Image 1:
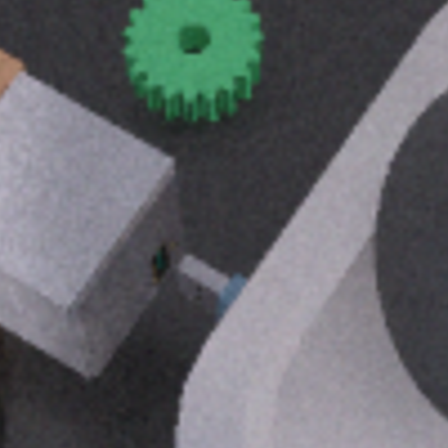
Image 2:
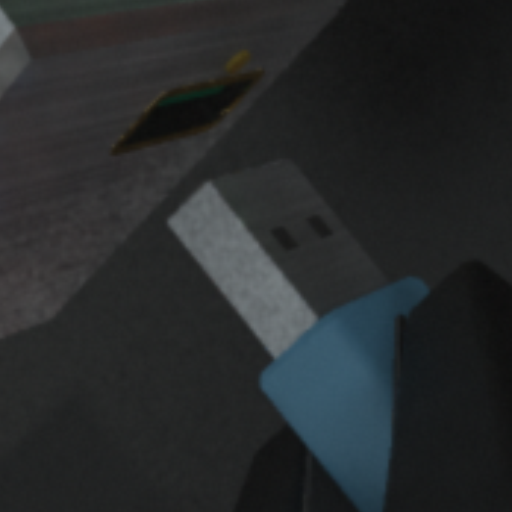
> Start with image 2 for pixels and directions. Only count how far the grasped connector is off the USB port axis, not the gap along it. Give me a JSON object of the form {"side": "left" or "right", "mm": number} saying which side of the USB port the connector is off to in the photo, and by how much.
{"side": "left", "mm": 1.2}

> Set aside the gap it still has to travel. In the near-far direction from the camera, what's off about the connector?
It's too near the camera.
